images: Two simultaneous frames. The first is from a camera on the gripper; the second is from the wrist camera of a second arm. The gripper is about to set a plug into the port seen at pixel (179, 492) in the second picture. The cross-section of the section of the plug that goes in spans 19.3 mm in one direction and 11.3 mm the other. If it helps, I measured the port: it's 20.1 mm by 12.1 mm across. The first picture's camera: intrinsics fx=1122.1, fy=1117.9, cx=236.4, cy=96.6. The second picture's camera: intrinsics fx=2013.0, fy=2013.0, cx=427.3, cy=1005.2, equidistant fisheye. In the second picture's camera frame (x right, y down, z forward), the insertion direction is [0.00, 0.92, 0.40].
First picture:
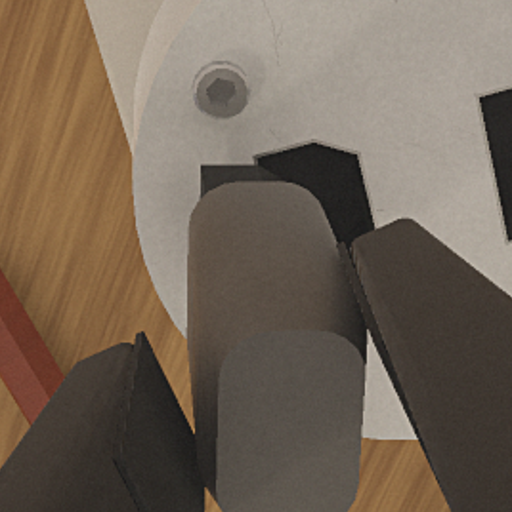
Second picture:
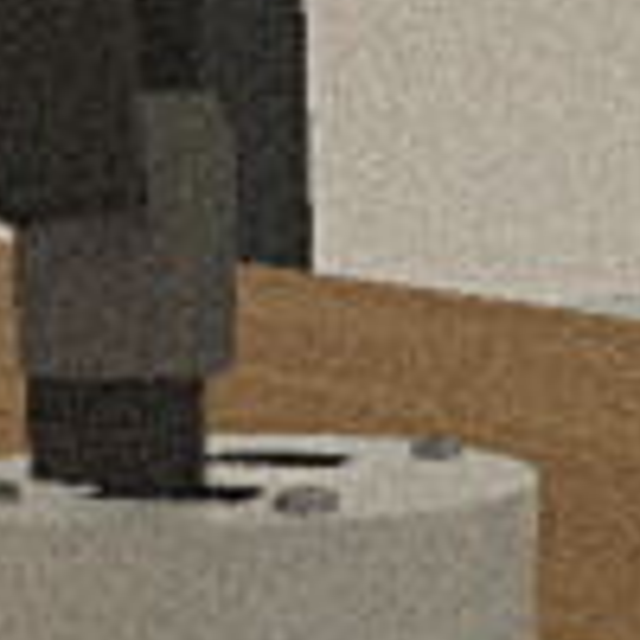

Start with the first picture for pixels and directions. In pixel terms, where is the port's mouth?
(322, 217)
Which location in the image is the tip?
(245, 237)
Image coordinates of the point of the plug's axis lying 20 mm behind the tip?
(263, 315)
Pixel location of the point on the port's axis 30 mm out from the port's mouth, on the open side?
(370, 335)
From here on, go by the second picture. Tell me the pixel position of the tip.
(128, 480)
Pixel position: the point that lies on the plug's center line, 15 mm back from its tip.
(124, 344)
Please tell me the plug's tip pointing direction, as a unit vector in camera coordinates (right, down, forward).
[0.00, 0.92, 0.40]
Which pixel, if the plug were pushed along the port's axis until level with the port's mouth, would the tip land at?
(129, 506)
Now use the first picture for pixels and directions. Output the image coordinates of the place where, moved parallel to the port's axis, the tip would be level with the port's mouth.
(243, 228)
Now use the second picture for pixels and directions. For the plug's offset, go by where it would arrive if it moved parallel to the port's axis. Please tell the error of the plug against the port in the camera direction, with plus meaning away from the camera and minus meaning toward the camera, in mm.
-8.3 mm
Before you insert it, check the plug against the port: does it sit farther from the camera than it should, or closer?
Closer
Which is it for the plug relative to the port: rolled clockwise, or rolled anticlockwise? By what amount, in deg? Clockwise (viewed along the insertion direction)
16 degrees clockwise
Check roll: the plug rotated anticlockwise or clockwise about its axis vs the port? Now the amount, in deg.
16 degrees clockwise
